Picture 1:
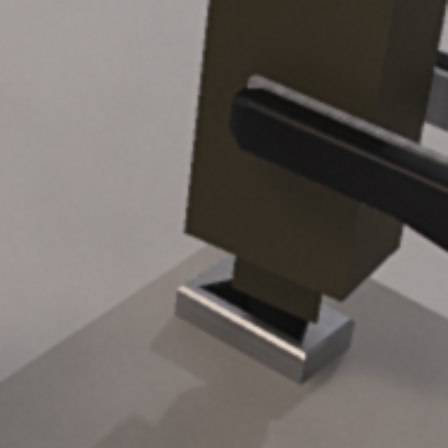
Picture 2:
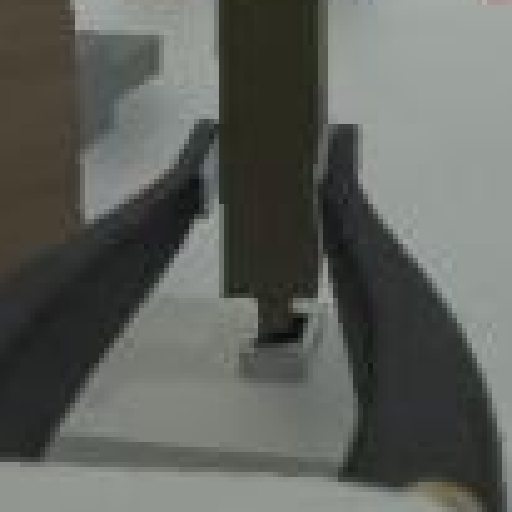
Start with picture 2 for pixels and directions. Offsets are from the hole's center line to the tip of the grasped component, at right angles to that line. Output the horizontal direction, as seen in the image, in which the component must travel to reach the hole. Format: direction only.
right

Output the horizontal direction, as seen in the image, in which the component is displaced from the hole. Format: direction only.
left

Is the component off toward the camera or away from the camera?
toward the camera

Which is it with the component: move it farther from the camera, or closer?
Move it farther from the camera, 2 mm.

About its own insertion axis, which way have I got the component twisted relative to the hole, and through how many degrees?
Counterclockwise, through 6 degrees.

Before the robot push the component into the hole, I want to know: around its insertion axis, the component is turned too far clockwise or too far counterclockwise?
Too far counterclockwise

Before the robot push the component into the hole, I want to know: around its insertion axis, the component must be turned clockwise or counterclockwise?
Clockwise
